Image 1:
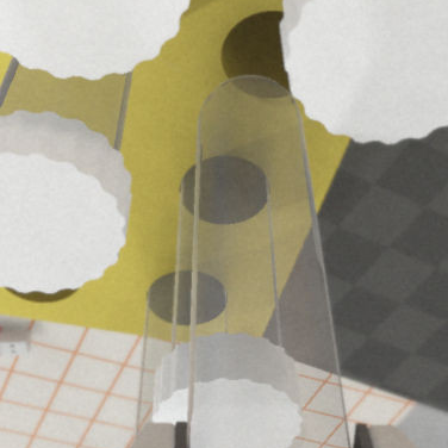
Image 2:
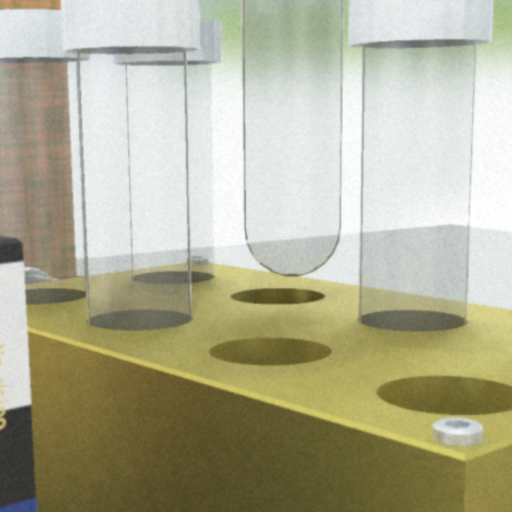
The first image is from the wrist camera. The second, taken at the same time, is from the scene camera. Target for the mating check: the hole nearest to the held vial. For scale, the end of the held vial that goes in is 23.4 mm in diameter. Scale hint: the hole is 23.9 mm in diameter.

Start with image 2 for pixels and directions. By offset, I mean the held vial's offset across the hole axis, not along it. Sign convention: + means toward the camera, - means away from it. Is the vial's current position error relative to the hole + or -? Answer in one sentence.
The error is +.
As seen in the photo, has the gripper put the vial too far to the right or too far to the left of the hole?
It has put it too far to the right.
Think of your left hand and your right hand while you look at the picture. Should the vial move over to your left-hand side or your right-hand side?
It should move over to the left-hand side.
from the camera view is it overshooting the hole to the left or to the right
to the right
